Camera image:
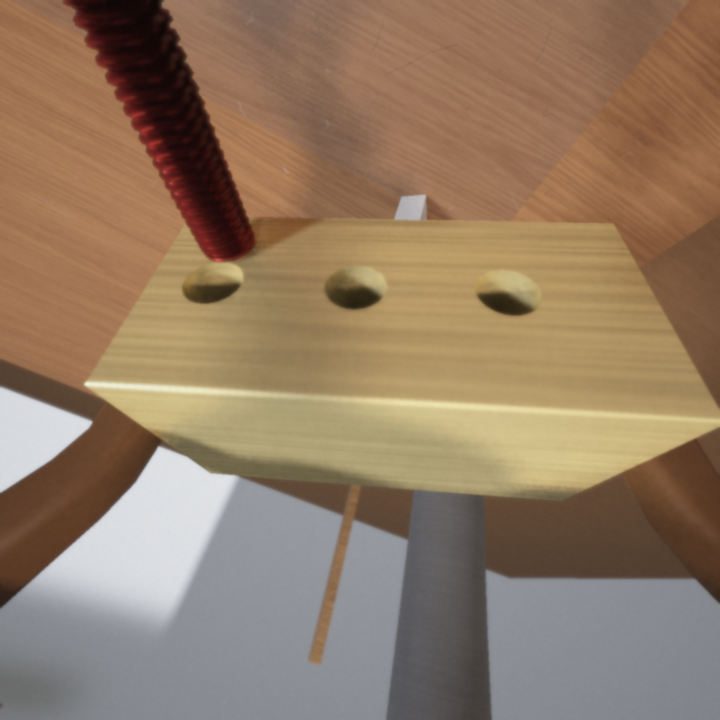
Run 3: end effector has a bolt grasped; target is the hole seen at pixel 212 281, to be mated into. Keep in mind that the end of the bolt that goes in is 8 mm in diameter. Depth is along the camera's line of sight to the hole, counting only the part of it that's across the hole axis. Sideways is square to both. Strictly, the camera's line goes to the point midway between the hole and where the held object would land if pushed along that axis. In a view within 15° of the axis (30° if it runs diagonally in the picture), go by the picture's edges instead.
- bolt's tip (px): [229, 245]
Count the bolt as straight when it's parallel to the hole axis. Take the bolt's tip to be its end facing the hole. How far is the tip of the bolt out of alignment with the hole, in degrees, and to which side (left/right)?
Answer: 2 degrees, right
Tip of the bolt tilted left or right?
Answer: Right
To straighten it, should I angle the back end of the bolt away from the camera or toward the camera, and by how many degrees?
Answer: Away from the camera, 2 degrees
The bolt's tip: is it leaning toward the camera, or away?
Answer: away
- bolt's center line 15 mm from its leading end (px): [178, 134]
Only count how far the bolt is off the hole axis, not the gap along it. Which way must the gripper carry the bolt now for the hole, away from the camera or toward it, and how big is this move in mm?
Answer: Toward the camera, 5.8 mm.
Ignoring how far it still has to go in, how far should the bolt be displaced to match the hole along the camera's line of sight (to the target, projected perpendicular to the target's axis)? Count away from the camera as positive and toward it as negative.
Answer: -5.8 mm
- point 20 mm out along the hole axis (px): [122, 109]
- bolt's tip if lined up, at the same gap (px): [211, 279]
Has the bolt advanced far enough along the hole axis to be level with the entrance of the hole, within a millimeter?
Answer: yes
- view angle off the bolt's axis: 55°
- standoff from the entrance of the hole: 0.5 mm
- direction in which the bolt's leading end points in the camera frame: [0.05, 0.52, 0.85]
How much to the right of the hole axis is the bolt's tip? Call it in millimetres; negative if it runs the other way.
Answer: 4.2
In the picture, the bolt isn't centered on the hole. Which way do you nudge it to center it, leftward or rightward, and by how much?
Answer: Leftward, 4.2 mm
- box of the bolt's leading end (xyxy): [203, 228, 255, 263]
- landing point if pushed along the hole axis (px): [231, 248]
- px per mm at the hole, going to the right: 7.6
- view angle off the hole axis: 52°
